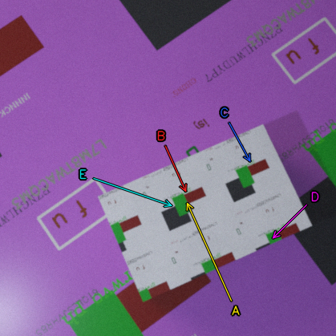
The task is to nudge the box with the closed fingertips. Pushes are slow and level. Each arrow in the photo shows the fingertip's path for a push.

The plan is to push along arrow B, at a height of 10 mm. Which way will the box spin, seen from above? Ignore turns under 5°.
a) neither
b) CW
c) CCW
a
